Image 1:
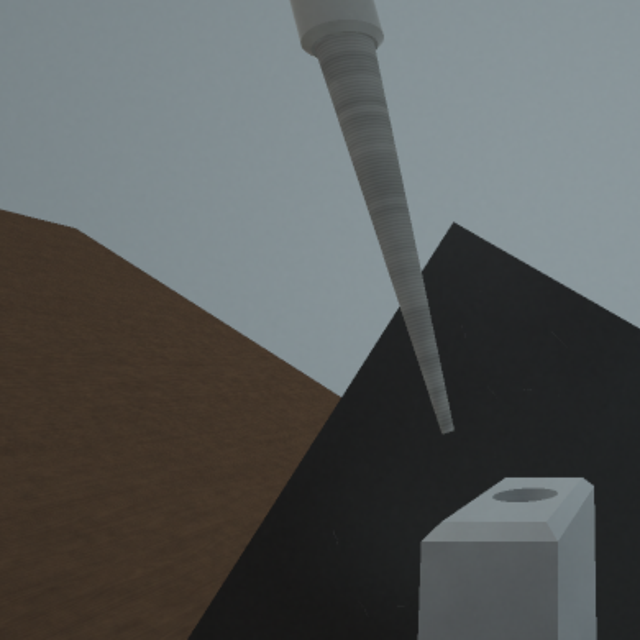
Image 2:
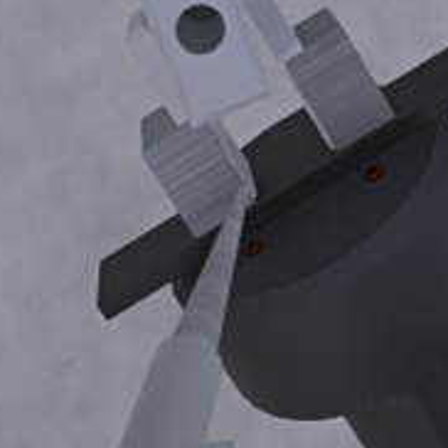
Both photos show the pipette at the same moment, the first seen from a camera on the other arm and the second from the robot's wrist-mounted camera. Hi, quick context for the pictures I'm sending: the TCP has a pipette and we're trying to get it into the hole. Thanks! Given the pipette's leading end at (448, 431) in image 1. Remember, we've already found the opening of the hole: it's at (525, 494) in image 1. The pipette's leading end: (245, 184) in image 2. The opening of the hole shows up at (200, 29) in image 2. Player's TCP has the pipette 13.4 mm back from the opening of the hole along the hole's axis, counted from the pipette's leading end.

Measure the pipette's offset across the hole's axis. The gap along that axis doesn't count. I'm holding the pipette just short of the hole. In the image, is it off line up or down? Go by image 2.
down
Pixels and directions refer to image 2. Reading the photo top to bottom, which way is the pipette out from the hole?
Toward the bottom
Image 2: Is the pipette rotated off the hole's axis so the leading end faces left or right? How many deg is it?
right, 11.9 degrees
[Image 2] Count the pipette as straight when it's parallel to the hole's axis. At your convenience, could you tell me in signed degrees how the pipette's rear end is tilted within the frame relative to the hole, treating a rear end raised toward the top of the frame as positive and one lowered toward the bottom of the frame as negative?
-10.9°
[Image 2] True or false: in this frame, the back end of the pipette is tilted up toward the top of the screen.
False
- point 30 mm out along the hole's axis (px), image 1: (526, 312)
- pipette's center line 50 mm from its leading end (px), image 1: (347, 55)
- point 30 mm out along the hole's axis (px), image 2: (200, 53)
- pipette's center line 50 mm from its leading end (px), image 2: (190, 357)
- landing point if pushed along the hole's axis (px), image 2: (242, 164)
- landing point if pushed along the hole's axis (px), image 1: (444, 549)
